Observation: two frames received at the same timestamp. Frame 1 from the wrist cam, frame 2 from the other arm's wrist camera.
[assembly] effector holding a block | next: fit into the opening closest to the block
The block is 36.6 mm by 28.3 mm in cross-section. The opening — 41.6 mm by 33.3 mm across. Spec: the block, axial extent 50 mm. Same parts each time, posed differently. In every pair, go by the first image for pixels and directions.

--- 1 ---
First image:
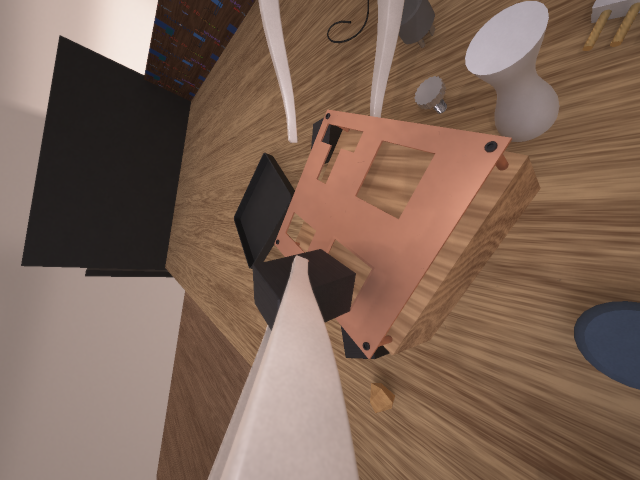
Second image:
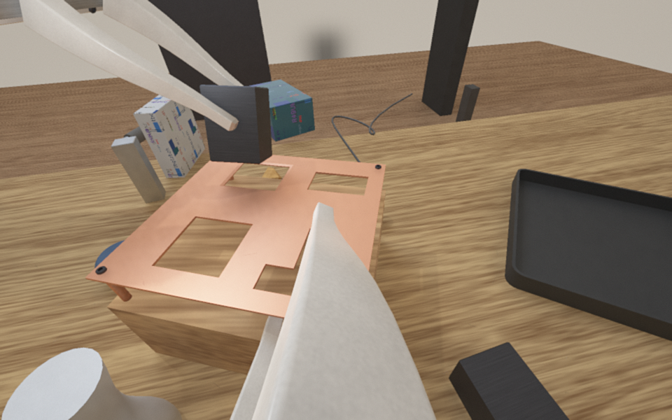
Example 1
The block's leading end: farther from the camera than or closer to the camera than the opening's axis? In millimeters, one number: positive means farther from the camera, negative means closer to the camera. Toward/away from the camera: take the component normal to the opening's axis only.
-7.5
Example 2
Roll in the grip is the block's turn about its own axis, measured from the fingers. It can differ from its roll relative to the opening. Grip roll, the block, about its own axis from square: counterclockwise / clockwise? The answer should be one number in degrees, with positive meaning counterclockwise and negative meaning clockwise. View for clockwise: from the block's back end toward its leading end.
7.3
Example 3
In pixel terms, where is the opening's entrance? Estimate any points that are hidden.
(341, 271)
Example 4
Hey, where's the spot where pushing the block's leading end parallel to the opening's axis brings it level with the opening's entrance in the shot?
(348, 278)

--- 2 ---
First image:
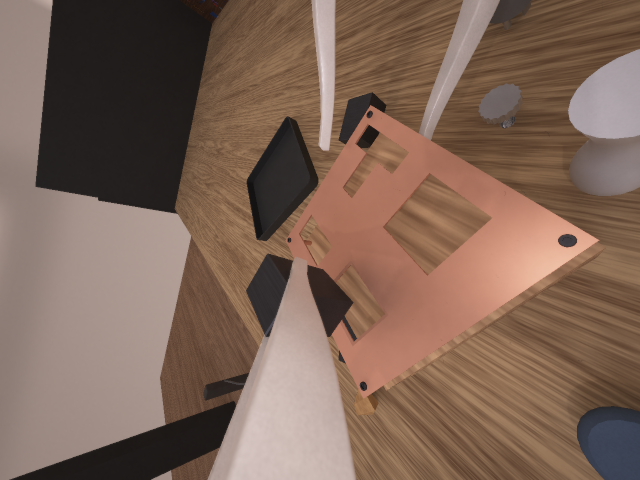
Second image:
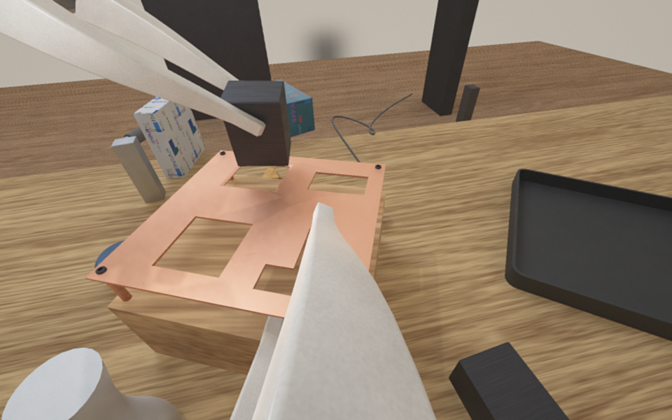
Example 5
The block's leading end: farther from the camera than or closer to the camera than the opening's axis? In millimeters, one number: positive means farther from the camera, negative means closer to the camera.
9.5
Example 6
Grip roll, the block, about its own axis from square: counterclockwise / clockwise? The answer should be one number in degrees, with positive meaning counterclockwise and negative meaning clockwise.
0.3
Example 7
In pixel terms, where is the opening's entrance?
(351, 301)
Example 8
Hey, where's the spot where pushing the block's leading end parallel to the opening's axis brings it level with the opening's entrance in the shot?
(341, 299)

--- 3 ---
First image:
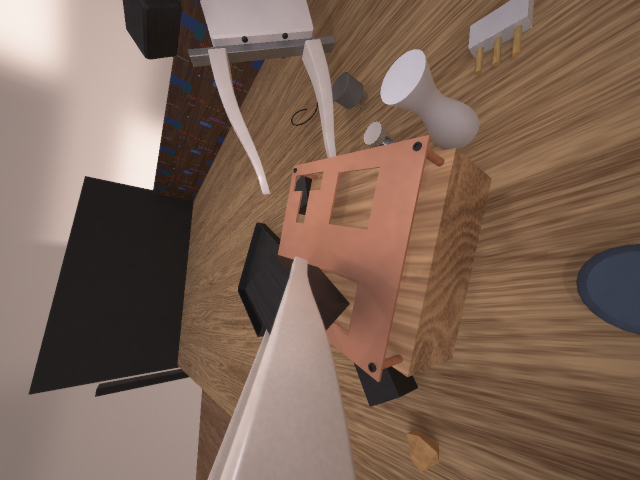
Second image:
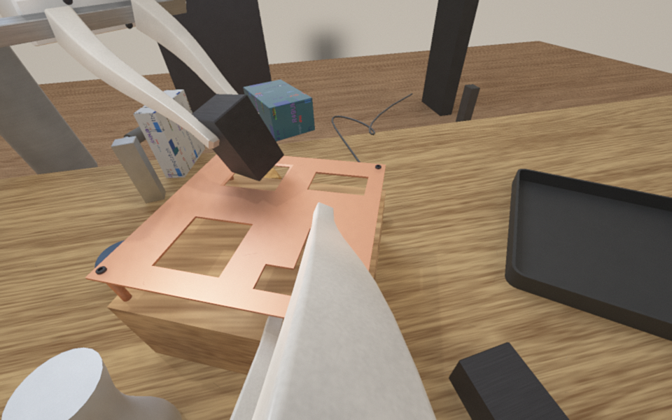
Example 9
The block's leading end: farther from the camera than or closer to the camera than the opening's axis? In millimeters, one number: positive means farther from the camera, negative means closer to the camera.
1.7
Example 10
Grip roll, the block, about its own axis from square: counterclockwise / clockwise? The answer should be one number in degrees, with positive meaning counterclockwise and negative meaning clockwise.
-6.7
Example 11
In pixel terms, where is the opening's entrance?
(332, 297)
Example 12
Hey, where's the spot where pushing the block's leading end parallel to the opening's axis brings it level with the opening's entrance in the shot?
(330, 298)

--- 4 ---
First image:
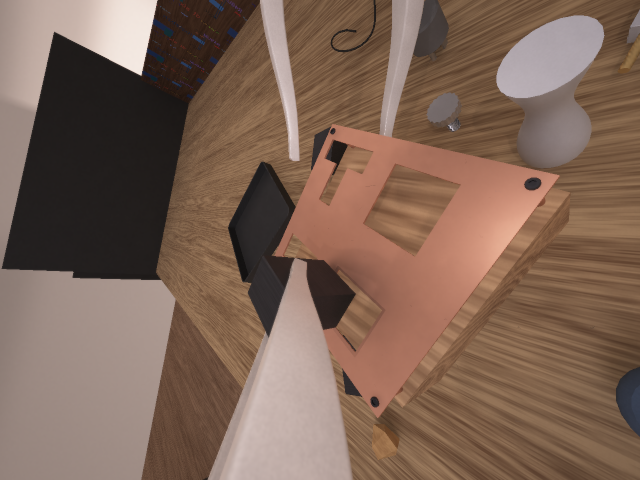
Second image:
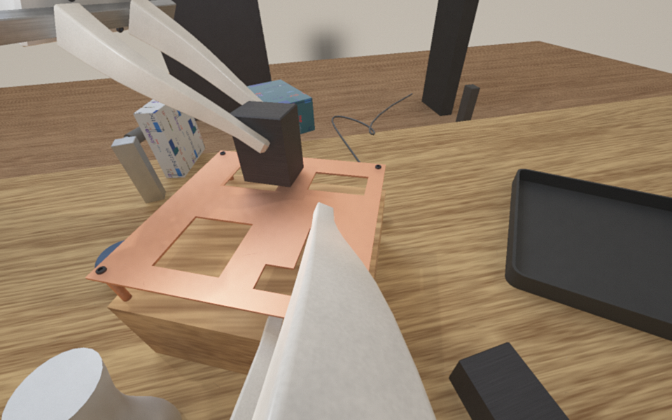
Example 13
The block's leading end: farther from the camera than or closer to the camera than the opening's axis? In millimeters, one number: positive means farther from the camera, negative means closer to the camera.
10.8
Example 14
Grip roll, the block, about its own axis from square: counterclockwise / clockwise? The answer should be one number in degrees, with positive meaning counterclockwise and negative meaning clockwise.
-1.9
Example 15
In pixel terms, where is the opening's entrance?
(345, 308)
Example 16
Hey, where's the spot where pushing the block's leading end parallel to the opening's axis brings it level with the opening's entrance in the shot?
(332, 292)

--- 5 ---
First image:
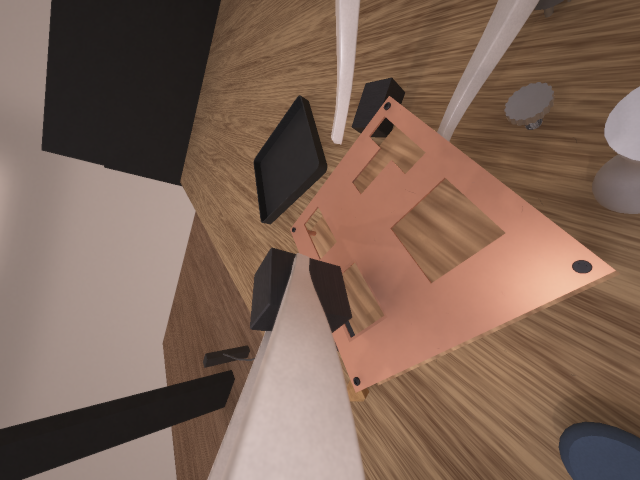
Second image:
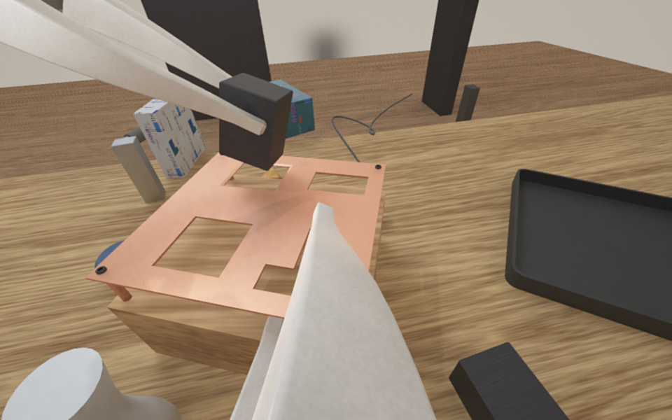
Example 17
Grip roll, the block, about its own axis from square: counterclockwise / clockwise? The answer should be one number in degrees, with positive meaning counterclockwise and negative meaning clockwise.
-21.5
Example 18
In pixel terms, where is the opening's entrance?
(351, 299)
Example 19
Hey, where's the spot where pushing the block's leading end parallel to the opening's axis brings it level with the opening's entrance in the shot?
(352, 299)

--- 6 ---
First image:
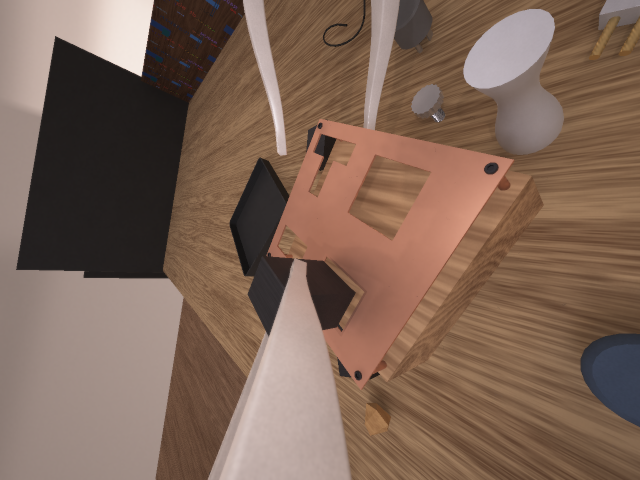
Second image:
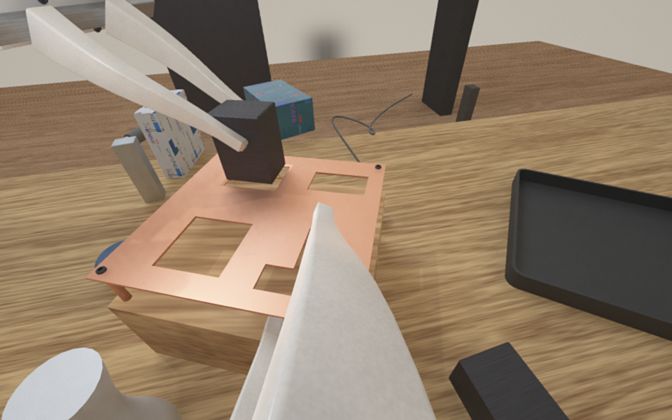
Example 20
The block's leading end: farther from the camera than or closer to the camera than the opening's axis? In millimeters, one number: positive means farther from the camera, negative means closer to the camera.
0.0
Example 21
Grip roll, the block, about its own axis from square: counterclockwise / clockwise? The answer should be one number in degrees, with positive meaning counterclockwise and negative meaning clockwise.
0.0
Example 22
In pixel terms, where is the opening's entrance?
(332, 292)
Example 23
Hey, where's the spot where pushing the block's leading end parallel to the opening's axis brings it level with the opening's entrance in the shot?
(332, 292)
